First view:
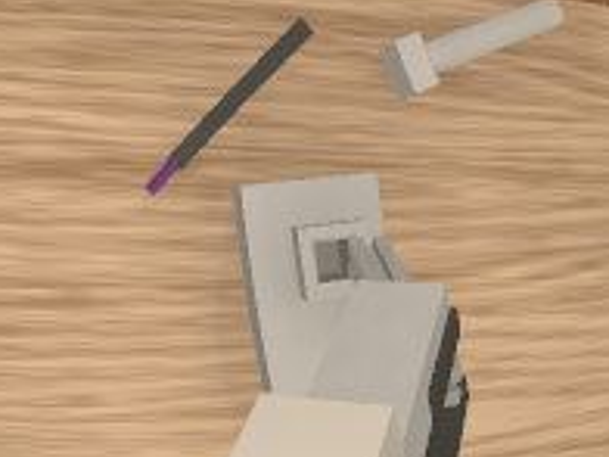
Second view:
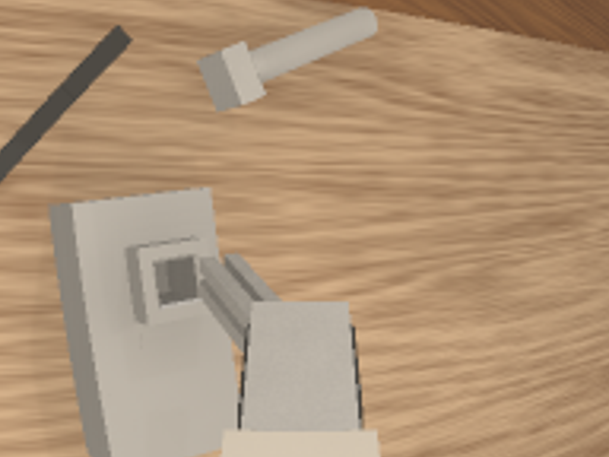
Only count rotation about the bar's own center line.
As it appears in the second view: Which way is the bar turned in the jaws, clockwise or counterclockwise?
Clockwise
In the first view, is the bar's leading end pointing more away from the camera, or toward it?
Away
